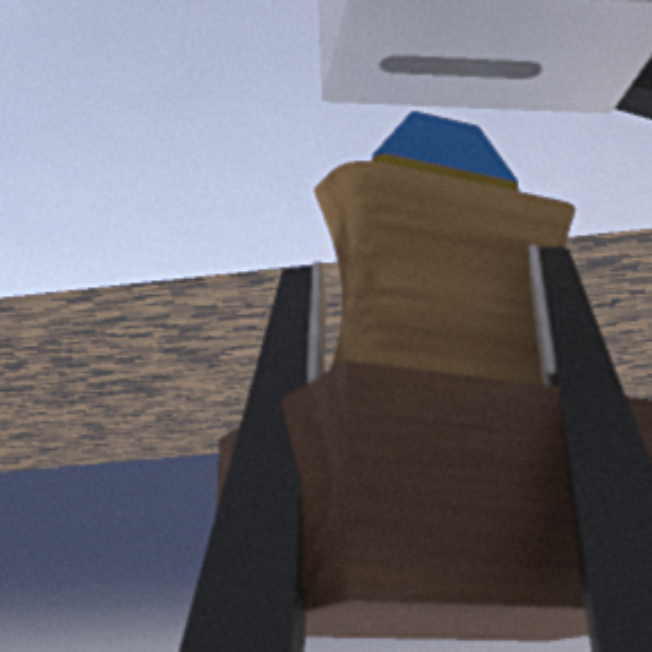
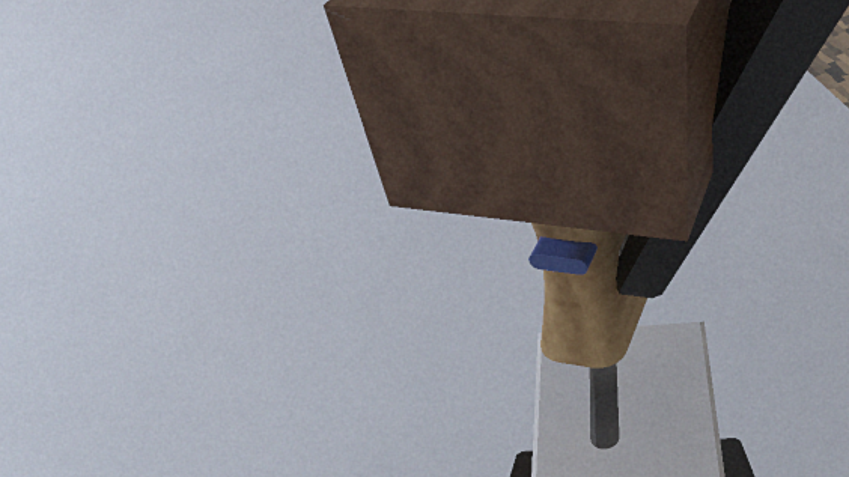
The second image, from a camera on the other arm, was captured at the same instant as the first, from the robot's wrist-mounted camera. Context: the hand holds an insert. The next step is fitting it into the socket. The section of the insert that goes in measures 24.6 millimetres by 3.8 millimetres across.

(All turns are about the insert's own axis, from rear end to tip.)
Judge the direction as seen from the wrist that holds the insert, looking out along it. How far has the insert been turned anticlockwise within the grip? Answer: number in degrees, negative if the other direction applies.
-32

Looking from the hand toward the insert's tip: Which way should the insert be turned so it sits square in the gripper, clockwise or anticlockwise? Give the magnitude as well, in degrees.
anticlockwise, 32°

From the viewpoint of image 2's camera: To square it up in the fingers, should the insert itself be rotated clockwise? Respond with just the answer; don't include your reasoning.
no
